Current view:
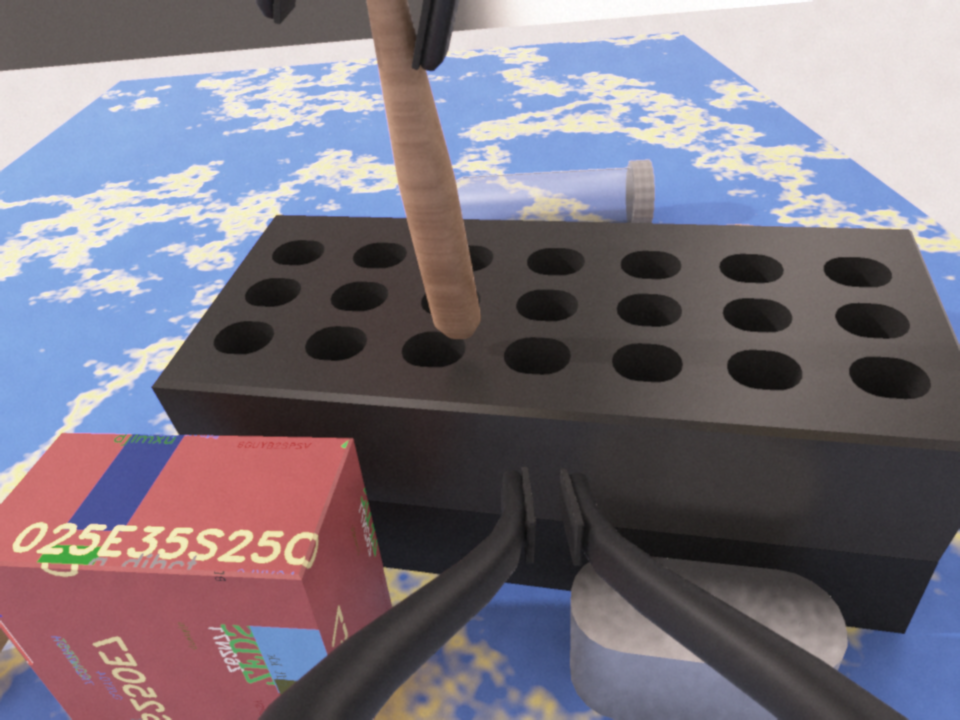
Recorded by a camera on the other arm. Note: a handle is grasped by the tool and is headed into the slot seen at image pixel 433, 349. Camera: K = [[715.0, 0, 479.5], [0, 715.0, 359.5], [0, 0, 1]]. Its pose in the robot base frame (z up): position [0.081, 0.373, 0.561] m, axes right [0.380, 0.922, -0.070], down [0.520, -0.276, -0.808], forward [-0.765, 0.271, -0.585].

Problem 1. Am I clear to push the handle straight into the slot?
No. Swing the handle's back end 3° right and 6° to the far side, pivoting on its leading end. Shift the handle 7 mm left and 2 mm to the far side. Then slide it straight in.
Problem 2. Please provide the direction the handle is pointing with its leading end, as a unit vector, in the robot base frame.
[-0.19, 0.15, -0.97]
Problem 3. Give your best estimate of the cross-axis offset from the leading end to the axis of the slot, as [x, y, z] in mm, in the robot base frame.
[-3.5, -6.0, -0.1]
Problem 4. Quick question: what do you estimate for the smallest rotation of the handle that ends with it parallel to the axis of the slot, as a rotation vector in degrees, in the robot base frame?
[-4, -5, 0]
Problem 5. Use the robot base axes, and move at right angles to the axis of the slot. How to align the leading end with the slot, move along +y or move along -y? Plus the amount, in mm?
6 mm -y
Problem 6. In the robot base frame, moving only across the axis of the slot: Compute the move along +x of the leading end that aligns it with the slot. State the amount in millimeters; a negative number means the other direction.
-4
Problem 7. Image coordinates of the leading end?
(459, 331)
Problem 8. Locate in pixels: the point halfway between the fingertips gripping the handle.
(352, 37)
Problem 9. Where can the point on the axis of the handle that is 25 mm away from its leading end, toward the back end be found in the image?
(441, 247)
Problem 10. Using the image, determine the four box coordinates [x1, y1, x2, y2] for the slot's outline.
[401, 331, 465, 367]
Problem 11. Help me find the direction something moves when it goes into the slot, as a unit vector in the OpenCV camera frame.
[0.10, 0.73, 0.68]
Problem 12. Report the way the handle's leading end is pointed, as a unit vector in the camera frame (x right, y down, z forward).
[0.13, 0.64, 0.75]
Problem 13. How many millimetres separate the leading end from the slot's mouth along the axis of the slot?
6 mm
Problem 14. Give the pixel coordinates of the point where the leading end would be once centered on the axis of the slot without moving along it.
(430, 330)
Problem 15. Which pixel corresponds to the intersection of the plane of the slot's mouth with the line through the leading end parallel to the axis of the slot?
(462, 349)
